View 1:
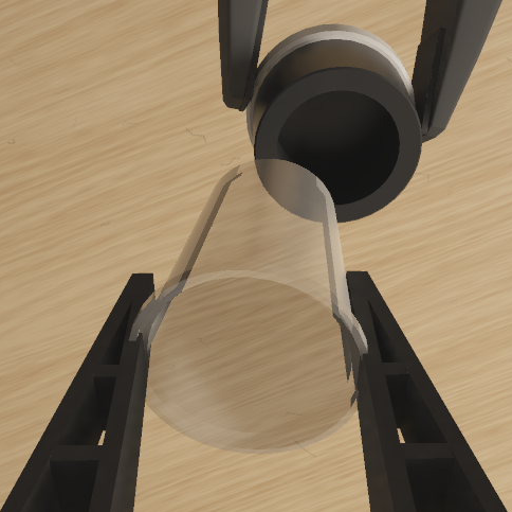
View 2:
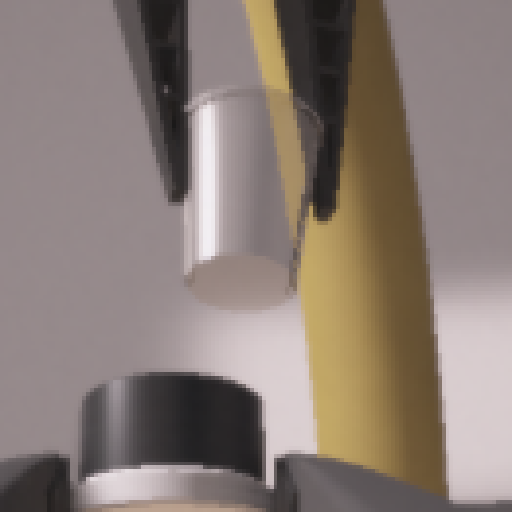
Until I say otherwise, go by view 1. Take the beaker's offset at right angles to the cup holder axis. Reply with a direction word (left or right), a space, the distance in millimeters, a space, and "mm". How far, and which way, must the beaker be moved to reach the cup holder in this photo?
right 14.3 mm

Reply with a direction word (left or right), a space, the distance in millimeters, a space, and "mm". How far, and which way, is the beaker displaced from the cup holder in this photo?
left 14.3 mm

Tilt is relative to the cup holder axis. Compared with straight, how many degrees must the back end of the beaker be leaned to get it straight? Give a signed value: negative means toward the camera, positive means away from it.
-2°

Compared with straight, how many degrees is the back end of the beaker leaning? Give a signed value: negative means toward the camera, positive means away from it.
+2°

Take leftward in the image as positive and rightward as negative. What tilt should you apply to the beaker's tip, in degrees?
7°
